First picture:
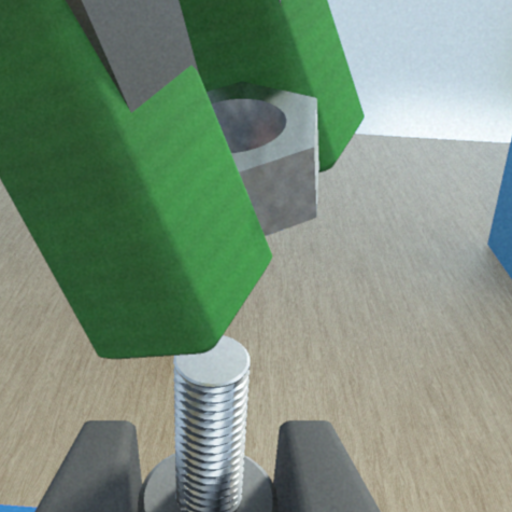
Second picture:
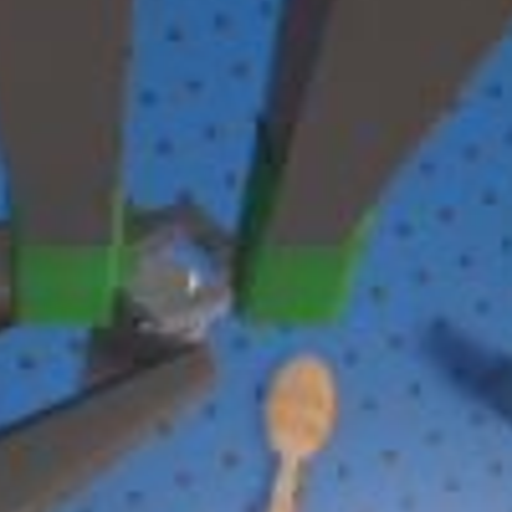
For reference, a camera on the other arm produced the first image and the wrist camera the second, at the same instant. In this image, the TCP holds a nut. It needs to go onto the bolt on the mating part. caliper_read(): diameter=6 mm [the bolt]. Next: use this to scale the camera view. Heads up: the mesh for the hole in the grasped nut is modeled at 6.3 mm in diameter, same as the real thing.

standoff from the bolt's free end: 14.9 mm
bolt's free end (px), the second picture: (165, 281)
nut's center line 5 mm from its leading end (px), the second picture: (175, 259)
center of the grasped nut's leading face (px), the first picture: (241, 196)
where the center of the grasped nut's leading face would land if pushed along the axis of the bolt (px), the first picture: (233, 367)
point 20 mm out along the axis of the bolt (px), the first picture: (217, 113)
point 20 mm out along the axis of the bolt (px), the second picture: (185, 243)
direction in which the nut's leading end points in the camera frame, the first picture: [0.12, 0.76, 0.64]
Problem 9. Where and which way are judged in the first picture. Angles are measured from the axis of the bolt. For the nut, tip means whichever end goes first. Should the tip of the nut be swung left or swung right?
It should be swung left.
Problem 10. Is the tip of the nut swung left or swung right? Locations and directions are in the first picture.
It's swung right.
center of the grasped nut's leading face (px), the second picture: (176, 275)
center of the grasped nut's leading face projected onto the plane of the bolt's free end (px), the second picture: (162, 300)
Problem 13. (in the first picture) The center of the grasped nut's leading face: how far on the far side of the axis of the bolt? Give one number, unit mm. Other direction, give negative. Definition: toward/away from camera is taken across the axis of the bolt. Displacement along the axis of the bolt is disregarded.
-1.0
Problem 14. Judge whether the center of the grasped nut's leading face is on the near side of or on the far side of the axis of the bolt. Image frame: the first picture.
near side
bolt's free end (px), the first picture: (211, 357)
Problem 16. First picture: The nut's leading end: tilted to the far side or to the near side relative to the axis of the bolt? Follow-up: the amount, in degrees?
far side, 3.8°
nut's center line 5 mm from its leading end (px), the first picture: (233, 126)
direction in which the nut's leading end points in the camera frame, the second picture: [0.11, 0.17, 0.98]
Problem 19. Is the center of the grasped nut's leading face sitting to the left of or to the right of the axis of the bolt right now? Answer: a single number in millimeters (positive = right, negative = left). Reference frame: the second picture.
-0.3
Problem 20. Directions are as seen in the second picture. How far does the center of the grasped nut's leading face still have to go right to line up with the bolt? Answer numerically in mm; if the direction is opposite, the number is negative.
0.3
